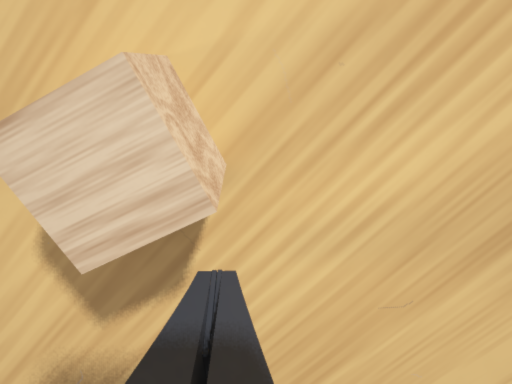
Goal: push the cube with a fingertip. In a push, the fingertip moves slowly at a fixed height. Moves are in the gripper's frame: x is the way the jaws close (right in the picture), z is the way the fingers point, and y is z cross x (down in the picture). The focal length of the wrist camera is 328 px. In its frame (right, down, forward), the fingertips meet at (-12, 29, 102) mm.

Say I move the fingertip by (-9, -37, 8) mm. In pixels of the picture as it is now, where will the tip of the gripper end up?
(178, 168)

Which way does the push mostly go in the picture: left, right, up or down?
up

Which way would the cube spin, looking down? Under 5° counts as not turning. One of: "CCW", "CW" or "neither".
CCW
